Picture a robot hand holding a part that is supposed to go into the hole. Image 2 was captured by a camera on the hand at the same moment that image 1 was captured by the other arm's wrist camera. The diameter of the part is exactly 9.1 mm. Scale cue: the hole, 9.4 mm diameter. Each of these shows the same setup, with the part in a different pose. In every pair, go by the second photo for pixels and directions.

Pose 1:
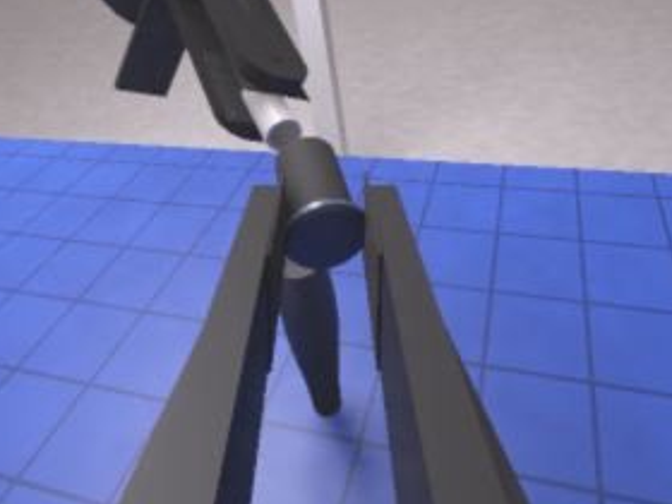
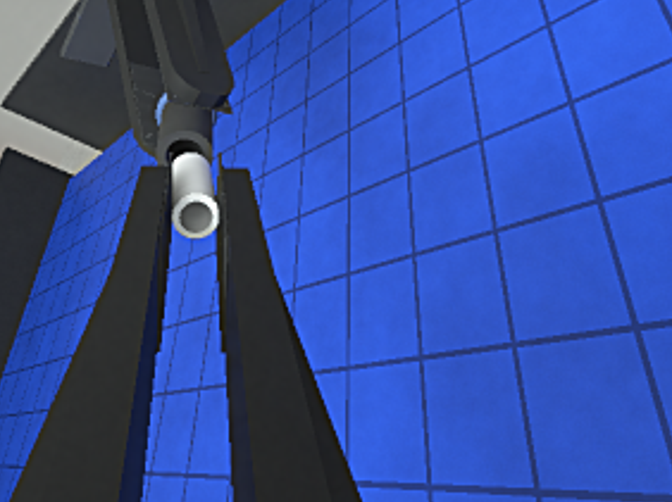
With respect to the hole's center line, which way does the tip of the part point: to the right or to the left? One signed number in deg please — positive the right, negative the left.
-4
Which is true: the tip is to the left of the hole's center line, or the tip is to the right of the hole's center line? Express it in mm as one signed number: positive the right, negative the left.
1.6
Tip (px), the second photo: (190, 172)
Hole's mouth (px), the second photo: (184, 156)
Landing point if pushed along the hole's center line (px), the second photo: (191, 146)

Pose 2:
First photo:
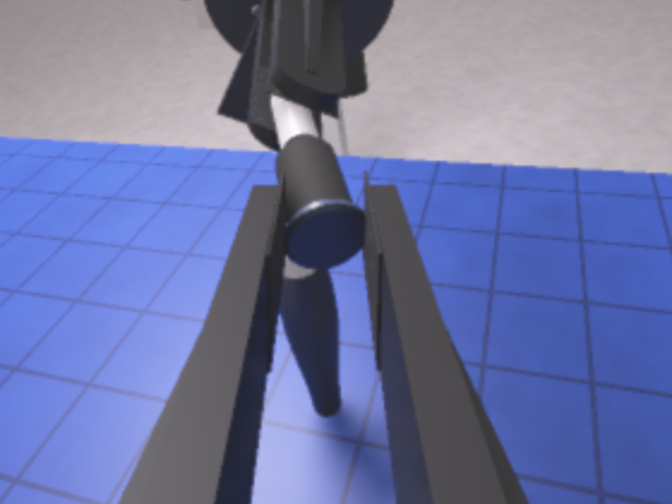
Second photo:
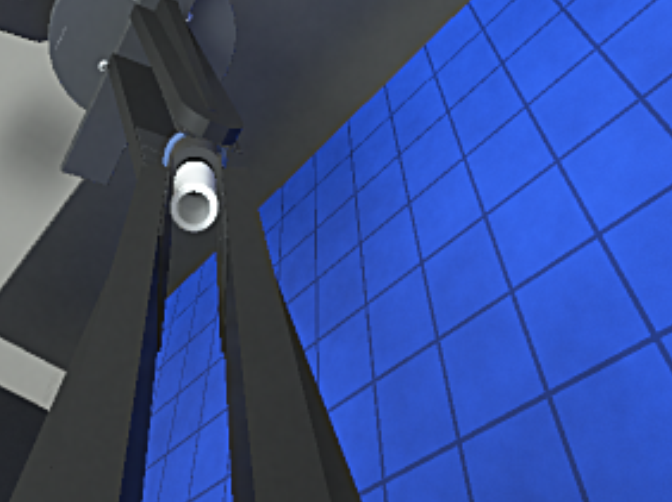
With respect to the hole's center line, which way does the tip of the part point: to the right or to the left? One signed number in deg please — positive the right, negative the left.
0
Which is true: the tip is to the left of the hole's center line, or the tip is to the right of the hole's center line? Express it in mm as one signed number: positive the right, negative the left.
0.1
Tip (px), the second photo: (195, 181)
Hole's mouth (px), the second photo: (194, 177)
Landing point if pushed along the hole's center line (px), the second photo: (195, 177)

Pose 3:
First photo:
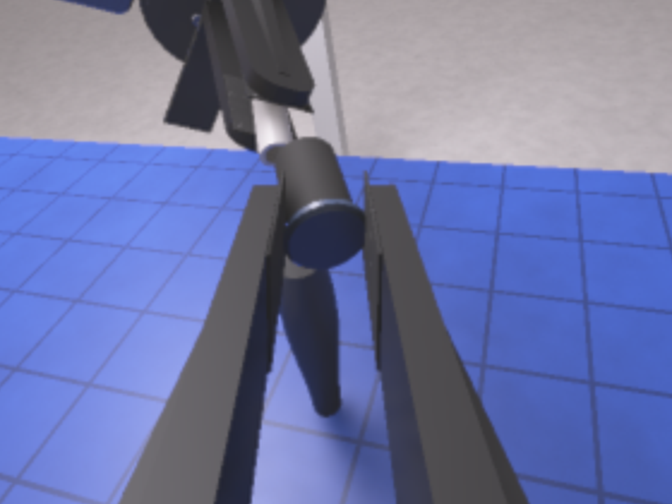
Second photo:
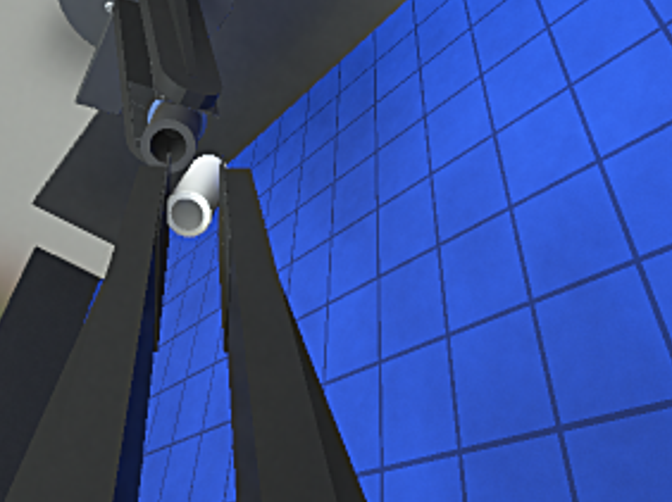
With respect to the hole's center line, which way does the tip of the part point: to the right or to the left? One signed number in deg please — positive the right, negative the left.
9
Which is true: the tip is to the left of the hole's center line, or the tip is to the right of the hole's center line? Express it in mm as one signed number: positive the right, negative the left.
11.2
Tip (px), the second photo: (209, 175)
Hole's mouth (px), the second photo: (168, 146)
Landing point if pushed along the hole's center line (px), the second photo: (212, 149)

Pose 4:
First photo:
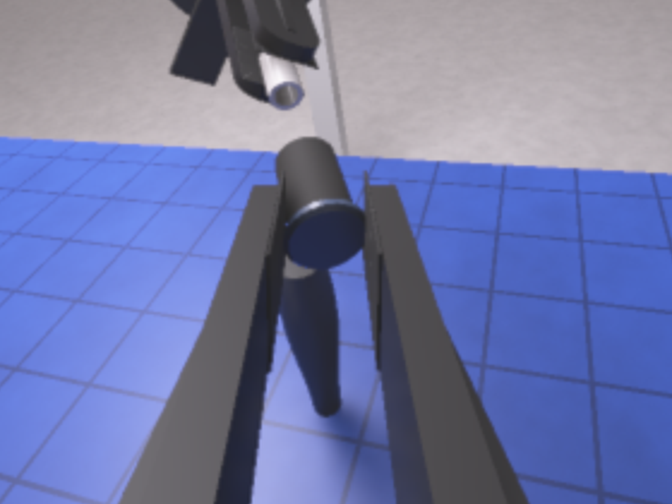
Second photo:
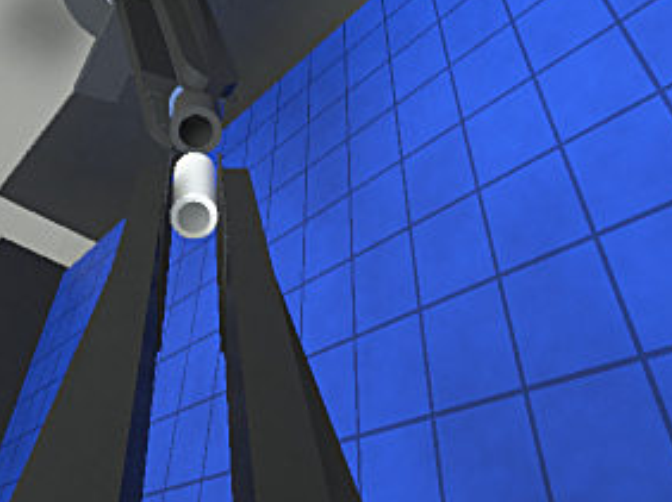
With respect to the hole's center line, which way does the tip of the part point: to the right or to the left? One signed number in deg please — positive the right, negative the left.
0
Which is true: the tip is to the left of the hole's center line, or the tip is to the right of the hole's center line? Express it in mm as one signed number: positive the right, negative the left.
0.0
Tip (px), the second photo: (195, 172)
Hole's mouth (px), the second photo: (195, 131)
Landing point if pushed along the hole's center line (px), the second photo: (195, 131)

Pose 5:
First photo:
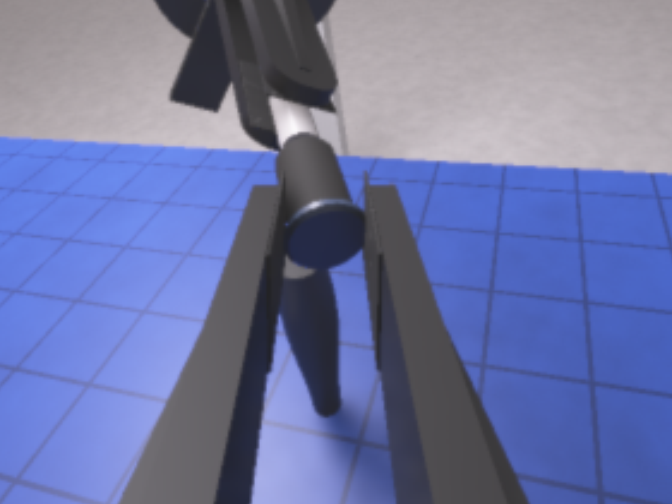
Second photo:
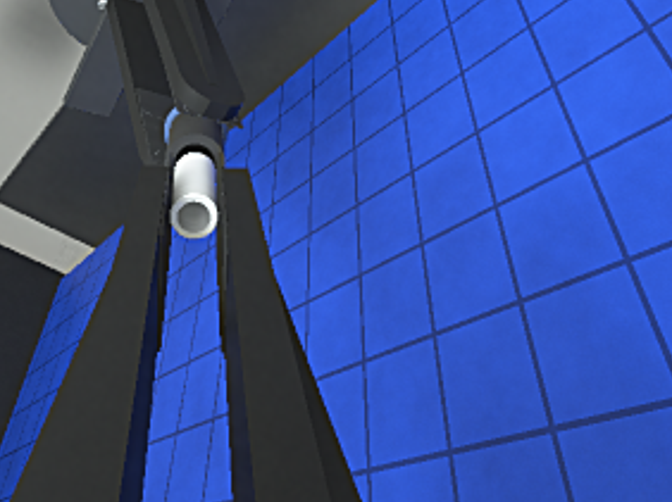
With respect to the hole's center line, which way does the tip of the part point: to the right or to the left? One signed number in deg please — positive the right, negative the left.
0
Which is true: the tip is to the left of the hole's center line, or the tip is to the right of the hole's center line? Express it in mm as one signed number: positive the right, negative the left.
0.1
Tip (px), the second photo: (195, 172)
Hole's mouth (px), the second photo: (194, 163)
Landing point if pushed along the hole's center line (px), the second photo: (195, 163)
